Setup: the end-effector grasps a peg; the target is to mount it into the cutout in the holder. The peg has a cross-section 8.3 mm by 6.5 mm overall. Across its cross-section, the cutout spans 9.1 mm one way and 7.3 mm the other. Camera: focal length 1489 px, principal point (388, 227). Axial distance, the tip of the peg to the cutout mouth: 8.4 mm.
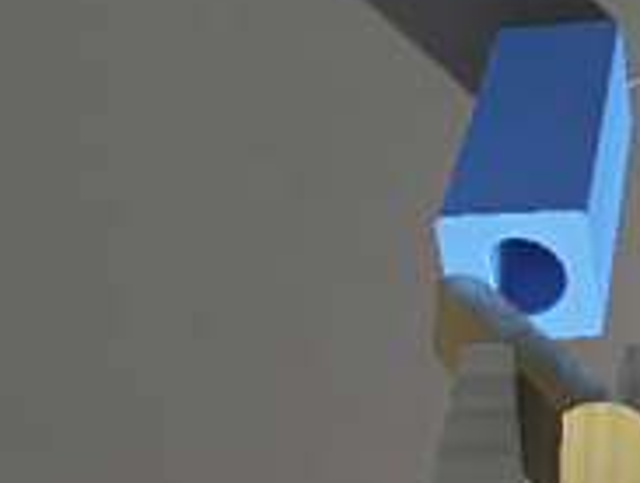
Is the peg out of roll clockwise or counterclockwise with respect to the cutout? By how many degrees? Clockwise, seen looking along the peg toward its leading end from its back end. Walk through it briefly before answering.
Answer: Across its leading end, its midline runs from (425, 317) to (493, 316)
Matched to the cutout, that would run from (425, 323) to (492, 310)
So it's rolled about 10° clockwise
Final answer: Clockwise, 10°
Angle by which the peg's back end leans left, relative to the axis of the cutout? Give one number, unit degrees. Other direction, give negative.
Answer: -13
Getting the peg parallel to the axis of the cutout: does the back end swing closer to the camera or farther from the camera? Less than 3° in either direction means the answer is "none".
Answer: Farther
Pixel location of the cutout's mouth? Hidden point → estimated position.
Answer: (519, 277)
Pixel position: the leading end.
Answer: (459, 316)
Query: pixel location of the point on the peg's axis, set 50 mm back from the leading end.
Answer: (595, 464)
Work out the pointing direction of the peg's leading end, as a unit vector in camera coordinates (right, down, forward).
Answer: [-0.12, -0.12, 0.99]
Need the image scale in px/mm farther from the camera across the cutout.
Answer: 8.2
